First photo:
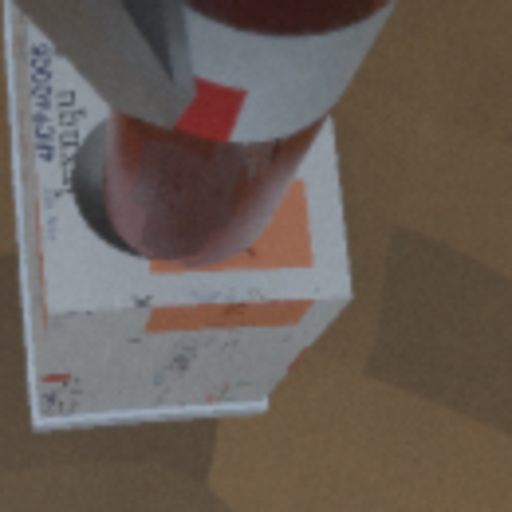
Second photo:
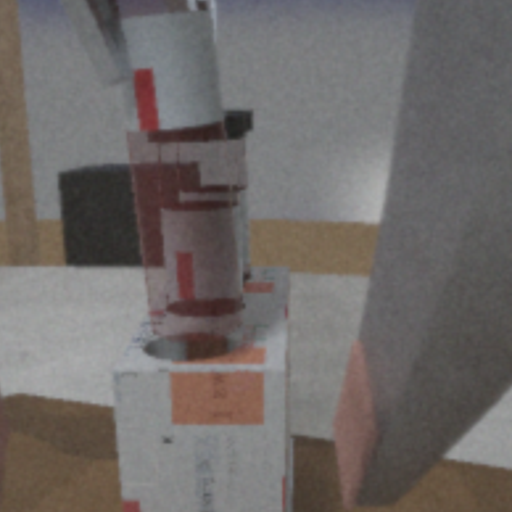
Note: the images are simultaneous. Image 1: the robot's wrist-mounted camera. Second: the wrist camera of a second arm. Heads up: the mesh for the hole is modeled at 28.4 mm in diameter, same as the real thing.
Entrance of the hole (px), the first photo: (160, 179)
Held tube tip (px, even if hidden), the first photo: (189, 188)
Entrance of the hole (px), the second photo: (189, 346)
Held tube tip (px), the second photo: (197, 327)
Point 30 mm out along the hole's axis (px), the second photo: (184, 248)
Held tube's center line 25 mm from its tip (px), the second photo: (188, 244)
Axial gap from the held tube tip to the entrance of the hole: 7.2 mm
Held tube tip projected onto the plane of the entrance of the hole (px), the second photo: (198, 350)
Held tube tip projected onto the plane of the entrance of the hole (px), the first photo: (183, 204)
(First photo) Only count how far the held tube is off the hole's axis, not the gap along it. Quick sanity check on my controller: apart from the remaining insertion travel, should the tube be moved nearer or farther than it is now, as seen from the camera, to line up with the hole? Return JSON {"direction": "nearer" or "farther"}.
{"direction": "farther"}
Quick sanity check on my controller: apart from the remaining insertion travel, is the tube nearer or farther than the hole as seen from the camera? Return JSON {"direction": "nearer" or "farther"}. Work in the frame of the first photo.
{"direction": "nearer"}
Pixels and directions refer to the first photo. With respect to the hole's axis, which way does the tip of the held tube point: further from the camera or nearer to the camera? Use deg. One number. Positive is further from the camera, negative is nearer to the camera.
5
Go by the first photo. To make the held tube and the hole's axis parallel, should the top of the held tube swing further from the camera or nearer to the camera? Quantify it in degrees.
5° further
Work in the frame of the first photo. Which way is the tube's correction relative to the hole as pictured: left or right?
Left
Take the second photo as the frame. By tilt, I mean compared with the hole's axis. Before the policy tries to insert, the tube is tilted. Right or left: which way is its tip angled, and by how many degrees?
Right, 3 degrees
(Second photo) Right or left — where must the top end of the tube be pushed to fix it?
It must be pushed to the right.
